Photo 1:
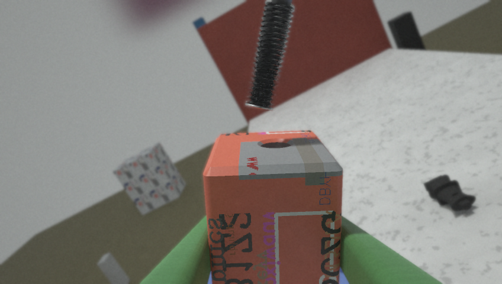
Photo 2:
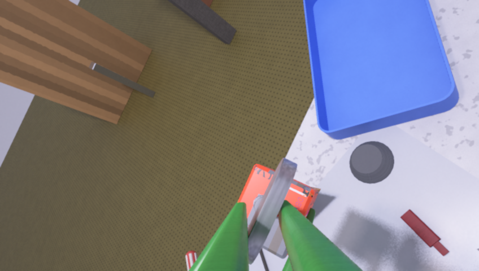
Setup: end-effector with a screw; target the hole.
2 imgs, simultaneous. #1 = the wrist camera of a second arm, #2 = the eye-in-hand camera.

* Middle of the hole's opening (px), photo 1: (275, 143)
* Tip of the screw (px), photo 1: (258, 107)
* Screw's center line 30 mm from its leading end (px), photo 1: (277, 15)
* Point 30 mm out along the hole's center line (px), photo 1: (273, 52)
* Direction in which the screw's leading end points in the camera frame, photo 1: [-0.20, 0.97, 0.15]
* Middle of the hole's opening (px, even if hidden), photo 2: (274, 207)
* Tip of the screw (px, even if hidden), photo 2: (262, 203)
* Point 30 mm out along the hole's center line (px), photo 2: (263, 210)
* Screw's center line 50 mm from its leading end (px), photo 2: (267, 209)
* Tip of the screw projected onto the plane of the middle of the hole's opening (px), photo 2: (266, 203)
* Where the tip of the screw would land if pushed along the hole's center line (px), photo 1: (260, 143)

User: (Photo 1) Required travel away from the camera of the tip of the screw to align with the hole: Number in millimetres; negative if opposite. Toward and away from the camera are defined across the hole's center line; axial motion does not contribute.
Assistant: -0.2

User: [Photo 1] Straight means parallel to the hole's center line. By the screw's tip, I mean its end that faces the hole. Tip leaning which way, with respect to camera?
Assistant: Toward the camera.

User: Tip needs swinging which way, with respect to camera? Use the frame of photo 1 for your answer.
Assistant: Away from the camera.

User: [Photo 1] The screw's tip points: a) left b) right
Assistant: a

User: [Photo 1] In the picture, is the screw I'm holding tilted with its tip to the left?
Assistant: Yes

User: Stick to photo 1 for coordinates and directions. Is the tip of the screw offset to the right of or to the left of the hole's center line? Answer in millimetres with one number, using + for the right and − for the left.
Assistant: -5.3

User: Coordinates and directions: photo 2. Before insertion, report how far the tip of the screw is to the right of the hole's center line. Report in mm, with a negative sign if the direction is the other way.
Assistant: -4.6
